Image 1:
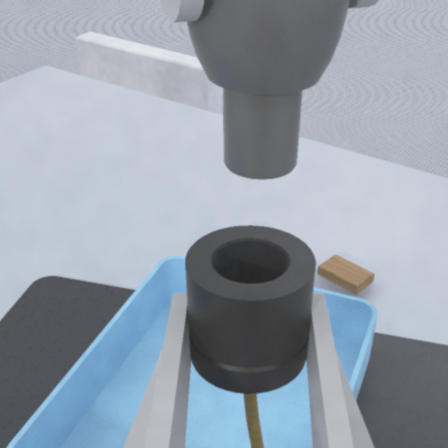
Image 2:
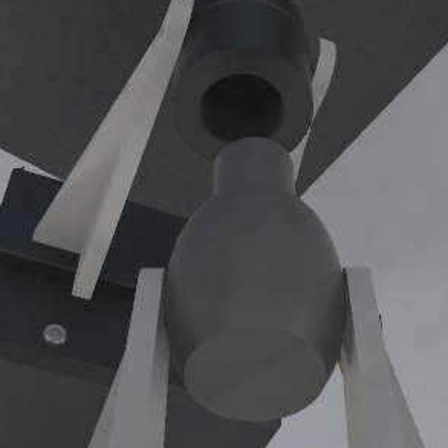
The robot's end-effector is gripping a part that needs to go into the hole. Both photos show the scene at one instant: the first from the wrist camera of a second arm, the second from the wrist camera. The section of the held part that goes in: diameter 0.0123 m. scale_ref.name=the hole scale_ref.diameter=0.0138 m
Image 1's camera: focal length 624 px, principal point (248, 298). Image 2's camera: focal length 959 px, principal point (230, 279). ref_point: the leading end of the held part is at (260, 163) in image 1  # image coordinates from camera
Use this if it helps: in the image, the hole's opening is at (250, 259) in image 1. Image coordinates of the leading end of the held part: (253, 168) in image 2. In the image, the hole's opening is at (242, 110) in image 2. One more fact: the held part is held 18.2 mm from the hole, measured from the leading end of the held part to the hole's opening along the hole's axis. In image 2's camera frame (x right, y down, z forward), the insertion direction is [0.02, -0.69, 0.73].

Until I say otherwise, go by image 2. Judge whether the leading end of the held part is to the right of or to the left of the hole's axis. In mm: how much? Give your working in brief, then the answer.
Leading end at (253, 168), hole at (242, 110)
Gap along the axis ≈ 18.2 mm
Pushed straight in, it lands at (253, 102)
Its miss has a component of 11.7 px to the right
Scale that way ≈ 5.97 px/mm
Offset = 11.7 / 5.97 = 2.0 mm
=> Right, 2.0 mm
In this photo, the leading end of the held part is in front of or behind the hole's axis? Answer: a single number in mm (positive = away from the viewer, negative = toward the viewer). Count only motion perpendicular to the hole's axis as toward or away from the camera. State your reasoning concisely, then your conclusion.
Image 2: leading end at (253, 168), hole at (242, 110)
Image 1: leading end at (260, 163), hole at (250, 259)
Let g be the gap along the axis, d the offset away from image 2's camera, and s the offset to the right in image 2
s ≈ 2.0 mm
In image 2 it looks 8.7 mm out along the axis: 0.55 g + 0.83 d - 0.01 s = 8.7
In image 1 it looks 16.2 mm out along the axis: 0.82 g - 0.53 d + 0.2 s = 16.2
Solving: g = 18.2 mm, d = -1.6 mm
=> -1.6
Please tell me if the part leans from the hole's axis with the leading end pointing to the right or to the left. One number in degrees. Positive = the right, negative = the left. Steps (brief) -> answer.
Leading end at (253, 168)
30 mm back along its center line: (254, 307)
If it were straight, that would be at (253, 307)
The difference has a component of 1.2 px to the right
At about 7.66 px/mm, that's 1.2 / 7.66 = 0.2 mm
Its back end leans asin(0.2 / 30) = 0° that way
=> 0
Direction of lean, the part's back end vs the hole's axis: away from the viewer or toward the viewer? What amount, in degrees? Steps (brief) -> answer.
Leading end at (253, 168)
30 mm back along its center line: (254, 307)
If it were straight, that would be at (253, 307)
The difference has a component of 0.1 px toward the viewer
At about 5.41 px/mm, that's 0.1 / 5.41 = 0.0 mm
Its back end leans asin(0.0 / 30) = 0° that way
=> 0 degrees
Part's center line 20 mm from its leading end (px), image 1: (264, 38)
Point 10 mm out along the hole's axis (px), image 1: (251, 212)
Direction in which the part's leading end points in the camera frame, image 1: [-0.02, 0.78, 0.62]
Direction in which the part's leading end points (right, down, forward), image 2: [0.01, -0.69, 0.73]
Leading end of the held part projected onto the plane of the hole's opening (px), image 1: (257, 253)
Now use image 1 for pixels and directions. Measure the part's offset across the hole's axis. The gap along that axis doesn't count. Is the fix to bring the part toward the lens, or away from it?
Toward the lens, 2.2 mm.
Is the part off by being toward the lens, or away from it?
Away from the lens, 2.2 mm.
